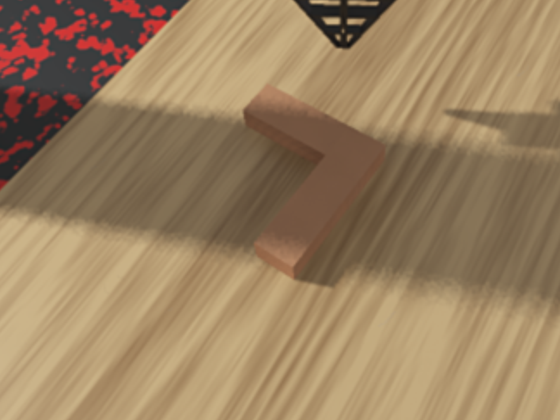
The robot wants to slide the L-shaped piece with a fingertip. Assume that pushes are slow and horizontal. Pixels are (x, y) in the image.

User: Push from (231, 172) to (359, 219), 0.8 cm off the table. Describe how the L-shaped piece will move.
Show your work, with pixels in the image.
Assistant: In the image, it goes mostly right.
The center of mass is at (312, 168).
The push's line passes below the center of mass.
Pushing right, below the center of mass, turns it counterclockwise.
Answer: It slides, and turns counterclockwise by about 35° (seen from above).
